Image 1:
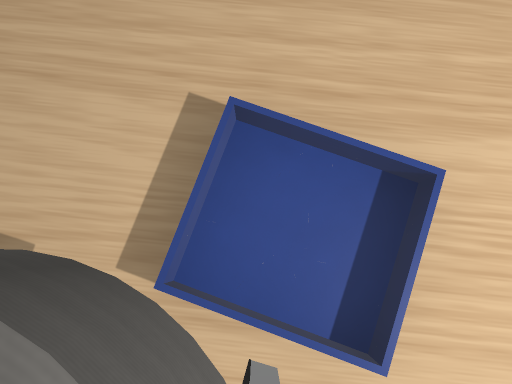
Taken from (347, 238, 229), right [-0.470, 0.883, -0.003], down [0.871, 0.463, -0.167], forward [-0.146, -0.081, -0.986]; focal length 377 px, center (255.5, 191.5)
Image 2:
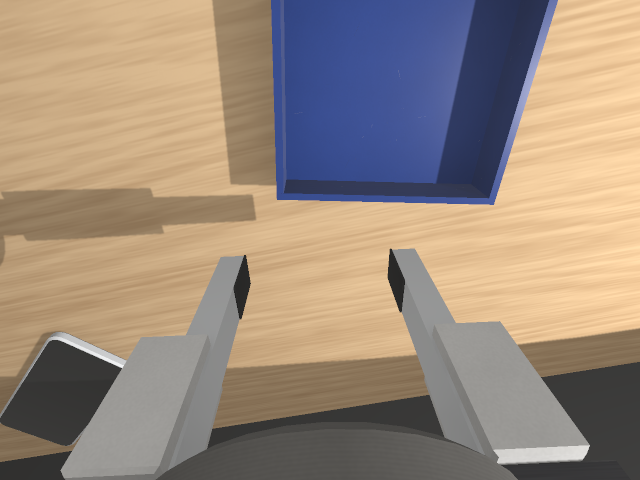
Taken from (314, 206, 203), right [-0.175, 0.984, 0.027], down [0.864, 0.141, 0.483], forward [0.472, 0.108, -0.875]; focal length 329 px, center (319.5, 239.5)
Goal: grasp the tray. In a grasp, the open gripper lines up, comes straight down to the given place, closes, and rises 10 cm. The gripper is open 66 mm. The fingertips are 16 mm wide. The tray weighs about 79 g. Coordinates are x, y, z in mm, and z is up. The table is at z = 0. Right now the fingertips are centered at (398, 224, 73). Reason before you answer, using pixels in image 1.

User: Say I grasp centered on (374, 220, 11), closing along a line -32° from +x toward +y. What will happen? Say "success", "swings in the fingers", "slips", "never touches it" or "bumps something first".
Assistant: Open fingertips: (153, 313) and (255, 253)
Their height above the table: 11 mm
Way in: clear.
The fingers overlap it by 17 mm from their tips.
Width at the pads: 17 mm
Once gripped, the pads press on it head-on.
Weight: about 79 g
Center of mass: (299, 230), 72 mm horizontally from the middle of where it's gripped
The pads can hold that.
Answer: success
